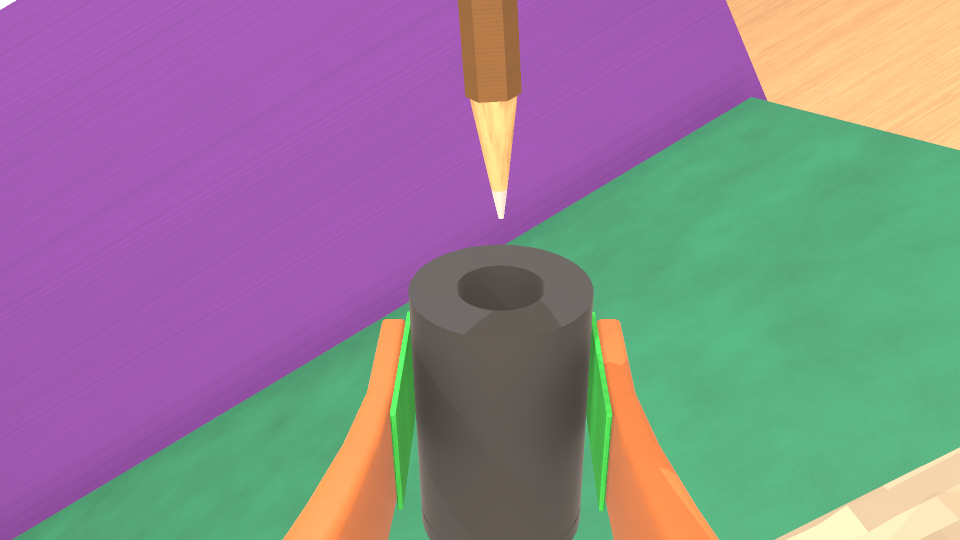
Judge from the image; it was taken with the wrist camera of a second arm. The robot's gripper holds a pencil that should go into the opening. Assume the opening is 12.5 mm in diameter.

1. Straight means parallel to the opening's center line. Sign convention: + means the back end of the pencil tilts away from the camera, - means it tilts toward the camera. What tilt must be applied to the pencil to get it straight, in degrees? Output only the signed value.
-1.5
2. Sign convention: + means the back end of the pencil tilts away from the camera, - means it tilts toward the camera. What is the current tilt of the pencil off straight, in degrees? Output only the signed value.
+1.5
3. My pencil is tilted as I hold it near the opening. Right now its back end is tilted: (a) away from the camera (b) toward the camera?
a
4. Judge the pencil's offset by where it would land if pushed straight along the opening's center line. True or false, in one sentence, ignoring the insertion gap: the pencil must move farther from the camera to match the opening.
False, it must not move farther from the camera.
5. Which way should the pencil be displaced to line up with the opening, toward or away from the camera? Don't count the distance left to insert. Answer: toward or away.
toward
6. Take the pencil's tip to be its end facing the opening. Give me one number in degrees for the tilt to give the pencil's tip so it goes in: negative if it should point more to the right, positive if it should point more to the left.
+3.3°
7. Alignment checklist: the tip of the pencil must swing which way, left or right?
left
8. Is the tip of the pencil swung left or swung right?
It's swung right.
